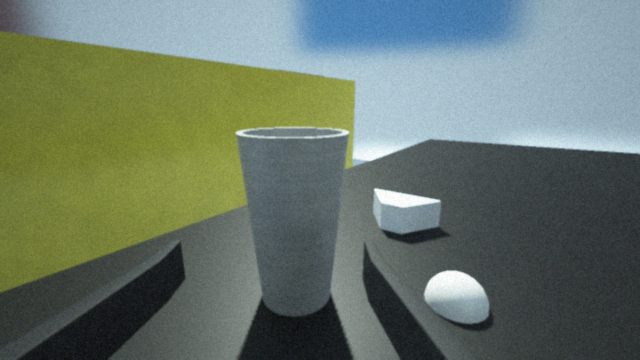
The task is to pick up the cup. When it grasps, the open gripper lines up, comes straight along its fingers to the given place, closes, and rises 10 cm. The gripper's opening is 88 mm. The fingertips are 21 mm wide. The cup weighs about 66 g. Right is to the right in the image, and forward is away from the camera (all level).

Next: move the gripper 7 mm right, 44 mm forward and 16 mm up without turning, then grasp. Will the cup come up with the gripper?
Yes.

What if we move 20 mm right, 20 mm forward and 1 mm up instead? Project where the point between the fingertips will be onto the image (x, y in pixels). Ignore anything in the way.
[315, 239]

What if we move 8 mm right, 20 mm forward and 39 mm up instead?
[292, 173]

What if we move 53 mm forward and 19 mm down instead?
[286, 243]

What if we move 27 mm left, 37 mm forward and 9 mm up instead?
[237, 215]
